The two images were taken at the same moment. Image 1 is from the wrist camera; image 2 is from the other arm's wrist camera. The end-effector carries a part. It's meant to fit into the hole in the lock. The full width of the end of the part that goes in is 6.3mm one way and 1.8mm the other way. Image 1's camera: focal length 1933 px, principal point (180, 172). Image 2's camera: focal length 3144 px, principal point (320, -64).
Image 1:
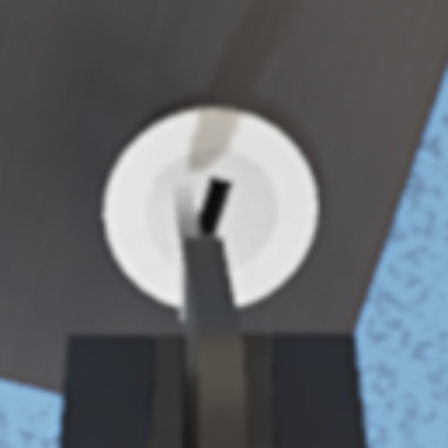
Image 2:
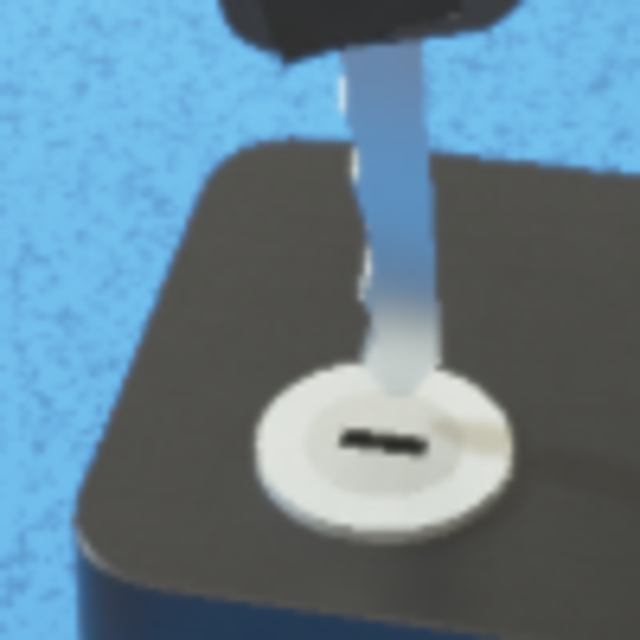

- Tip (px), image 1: (179, 205)
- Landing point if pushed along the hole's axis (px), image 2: (399, 415)
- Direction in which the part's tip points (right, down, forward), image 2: [0.06, 0.86, 0.51]
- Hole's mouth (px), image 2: (384, 442)
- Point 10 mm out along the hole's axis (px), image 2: (384, 339)
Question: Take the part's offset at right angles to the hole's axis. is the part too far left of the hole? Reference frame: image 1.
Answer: yes
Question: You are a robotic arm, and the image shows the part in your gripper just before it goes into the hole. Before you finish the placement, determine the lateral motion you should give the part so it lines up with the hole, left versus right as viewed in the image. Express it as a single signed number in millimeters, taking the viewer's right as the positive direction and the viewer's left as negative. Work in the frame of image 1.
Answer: +2.7 mm
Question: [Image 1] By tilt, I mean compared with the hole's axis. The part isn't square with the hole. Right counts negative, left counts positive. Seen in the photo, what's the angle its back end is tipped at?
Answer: 2°
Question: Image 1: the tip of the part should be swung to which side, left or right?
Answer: left
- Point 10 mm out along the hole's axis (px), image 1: (221, 245)
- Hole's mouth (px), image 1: (211, 211)
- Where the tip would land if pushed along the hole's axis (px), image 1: (177, 196)
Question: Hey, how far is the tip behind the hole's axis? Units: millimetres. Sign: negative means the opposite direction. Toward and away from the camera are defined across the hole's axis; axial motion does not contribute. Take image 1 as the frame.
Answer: -2.2
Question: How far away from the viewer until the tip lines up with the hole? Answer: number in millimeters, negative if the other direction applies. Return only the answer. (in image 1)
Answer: 2.2
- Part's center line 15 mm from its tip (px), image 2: (389, 229)
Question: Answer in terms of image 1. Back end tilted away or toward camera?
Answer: away
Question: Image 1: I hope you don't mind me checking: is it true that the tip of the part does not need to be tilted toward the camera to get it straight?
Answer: Yes
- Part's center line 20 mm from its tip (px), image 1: (191, 291)
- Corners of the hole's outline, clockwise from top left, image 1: (210, 174), (234, 181), (212, 248), (188, 241)
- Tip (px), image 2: (399, 388)
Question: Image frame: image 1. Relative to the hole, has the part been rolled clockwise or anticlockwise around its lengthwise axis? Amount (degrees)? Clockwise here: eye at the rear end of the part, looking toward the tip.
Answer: Anticlockwise, 18°
